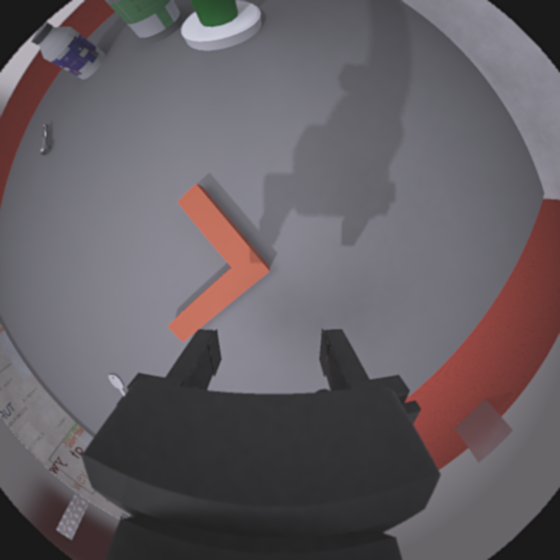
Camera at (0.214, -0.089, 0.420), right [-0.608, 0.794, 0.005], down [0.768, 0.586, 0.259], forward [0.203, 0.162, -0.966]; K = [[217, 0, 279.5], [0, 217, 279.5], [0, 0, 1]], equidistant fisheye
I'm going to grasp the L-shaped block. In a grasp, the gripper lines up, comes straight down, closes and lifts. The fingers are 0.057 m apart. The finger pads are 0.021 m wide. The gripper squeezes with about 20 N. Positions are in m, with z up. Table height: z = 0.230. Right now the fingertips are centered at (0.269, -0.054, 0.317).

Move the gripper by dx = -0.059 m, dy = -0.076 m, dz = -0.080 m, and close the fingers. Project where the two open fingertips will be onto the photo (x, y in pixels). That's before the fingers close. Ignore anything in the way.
(211, 194) and (277, 190)

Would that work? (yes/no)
no
